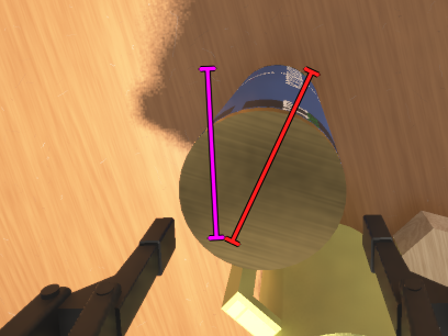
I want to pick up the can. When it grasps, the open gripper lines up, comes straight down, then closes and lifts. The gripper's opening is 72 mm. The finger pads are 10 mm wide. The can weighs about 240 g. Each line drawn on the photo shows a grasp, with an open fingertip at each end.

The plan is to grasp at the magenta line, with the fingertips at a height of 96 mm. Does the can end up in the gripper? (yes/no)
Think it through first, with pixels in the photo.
Open fingertips: (207, 68) and (216, 237)
Way in: clear.
The fingers overlap it by 38 mm from their tips.
They meet a corner or a slope.
That's too steep for friction to hold.
Answer: no
